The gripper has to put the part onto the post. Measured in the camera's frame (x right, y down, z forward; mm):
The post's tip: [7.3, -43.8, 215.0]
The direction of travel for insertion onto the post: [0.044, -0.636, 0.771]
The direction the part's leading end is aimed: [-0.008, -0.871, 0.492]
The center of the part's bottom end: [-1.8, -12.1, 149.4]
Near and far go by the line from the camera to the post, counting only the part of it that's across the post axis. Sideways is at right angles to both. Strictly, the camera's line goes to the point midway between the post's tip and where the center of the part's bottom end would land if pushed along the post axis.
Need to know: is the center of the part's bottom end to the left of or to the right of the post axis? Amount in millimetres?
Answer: 7 mm left
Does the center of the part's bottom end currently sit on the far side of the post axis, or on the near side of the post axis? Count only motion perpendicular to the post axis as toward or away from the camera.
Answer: near side
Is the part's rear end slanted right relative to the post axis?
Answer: yes
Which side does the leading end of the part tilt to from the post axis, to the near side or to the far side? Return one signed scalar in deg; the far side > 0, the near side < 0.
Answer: -21
